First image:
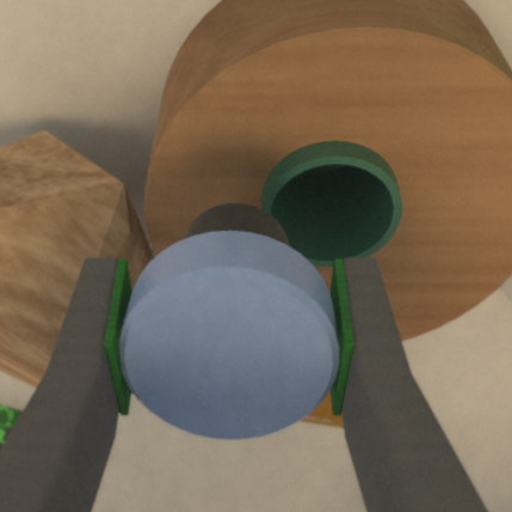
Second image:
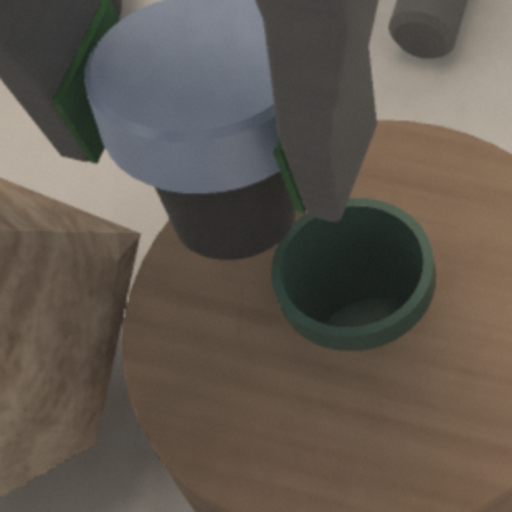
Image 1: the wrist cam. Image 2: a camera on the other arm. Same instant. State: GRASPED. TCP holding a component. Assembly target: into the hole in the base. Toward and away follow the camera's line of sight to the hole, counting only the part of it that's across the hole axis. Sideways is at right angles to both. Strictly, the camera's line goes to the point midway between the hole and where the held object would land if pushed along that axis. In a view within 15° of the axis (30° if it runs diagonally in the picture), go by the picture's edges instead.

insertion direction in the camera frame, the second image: [0.01, 0.46, 0.89]
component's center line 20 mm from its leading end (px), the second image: (212, 119)
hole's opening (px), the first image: (331, 215)
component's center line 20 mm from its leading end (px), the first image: (231, 316)
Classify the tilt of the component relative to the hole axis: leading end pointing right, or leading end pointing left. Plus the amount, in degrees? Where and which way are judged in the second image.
5° left
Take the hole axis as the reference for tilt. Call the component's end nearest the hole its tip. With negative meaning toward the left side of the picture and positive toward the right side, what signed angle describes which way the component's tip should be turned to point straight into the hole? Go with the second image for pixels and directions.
+5°
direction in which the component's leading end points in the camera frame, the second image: [-0.02, 0.61, 0.79]
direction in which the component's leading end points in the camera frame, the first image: [0.02, -0.52, 0.86]
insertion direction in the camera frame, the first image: [0.01, -0.66, 0.75]
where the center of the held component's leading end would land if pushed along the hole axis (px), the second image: (246, 245)
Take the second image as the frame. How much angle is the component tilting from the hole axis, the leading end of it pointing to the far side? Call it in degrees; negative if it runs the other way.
-9
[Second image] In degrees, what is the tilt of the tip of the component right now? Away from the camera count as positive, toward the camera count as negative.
-9°
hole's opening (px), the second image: (352, 265)
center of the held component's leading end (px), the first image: (235, 250)
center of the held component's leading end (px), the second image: (235, 215)
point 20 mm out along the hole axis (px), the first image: (342, 290)
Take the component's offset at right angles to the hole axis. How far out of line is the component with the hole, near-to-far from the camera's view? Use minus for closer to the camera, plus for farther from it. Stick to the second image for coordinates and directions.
+10 mm
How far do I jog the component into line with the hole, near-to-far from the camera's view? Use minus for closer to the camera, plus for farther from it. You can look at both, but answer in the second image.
-10 mm
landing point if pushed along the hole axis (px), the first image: (236, 219)
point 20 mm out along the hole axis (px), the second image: (333, 194)
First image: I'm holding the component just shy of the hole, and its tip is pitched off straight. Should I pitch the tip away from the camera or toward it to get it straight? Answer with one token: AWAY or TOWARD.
TOWARD
